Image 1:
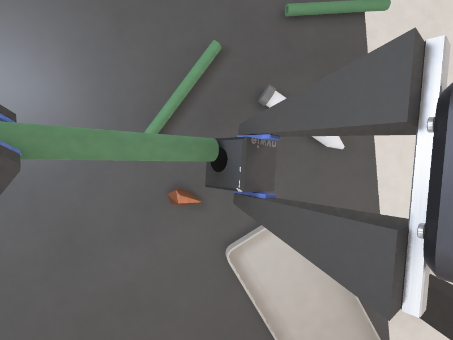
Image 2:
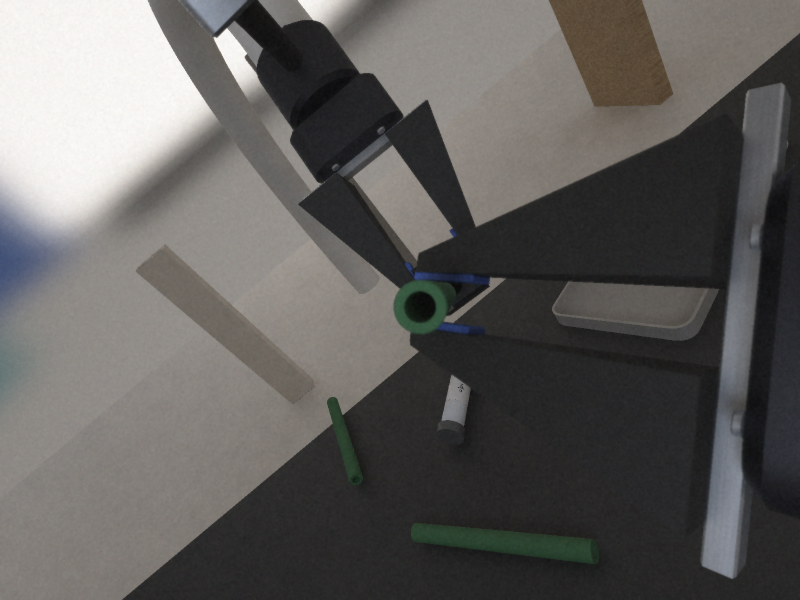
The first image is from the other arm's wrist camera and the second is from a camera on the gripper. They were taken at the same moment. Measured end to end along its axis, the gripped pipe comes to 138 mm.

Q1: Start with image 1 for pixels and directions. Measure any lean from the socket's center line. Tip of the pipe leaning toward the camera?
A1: Yes
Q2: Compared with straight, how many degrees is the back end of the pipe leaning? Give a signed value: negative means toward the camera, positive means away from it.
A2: +6°
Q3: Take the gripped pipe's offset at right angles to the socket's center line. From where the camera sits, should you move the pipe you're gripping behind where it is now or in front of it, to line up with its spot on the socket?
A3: In front
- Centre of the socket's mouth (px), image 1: (218, 159)
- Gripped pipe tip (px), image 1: (211, 149)
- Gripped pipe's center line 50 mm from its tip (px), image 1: (122, 145)
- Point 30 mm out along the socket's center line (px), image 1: (174, 155)
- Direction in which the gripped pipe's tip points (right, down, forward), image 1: [0.78, -0.01, 0.62]
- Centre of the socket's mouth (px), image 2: (448, 284)
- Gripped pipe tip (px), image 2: (443, 294)
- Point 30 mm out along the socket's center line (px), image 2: (440, 281)
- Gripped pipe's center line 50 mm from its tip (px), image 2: (438, 297)
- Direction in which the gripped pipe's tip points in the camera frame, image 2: [0.14, -0.03, 0.99]
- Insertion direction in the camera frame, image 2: [0.24, 0.02, 0.97]
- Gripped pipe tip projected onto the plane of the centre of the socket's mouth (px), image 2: (444, 294)
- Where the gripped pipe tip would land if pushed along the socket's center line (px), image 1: (215, 150)
